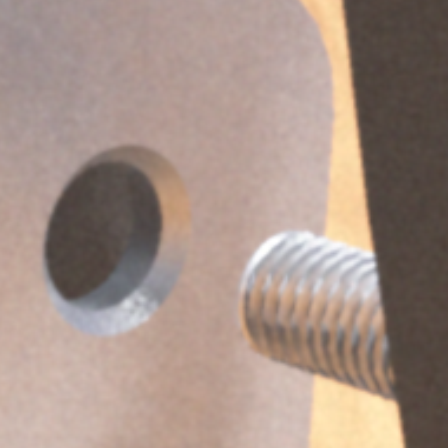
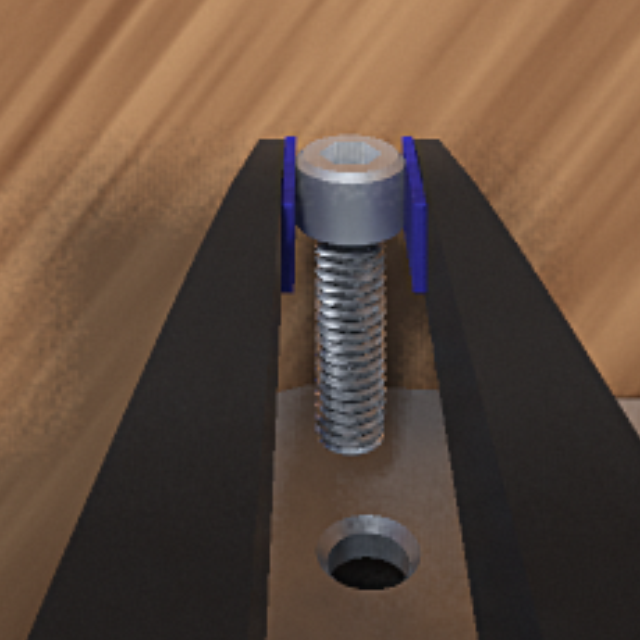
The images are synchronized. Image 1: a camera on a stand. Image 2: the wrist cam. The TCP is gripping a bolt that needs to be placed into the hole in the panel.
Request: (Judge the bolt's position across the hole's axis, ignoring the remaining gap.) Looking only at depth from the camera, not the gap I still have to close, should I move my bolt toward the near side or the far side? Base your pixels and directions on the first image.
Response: Toward the near side.
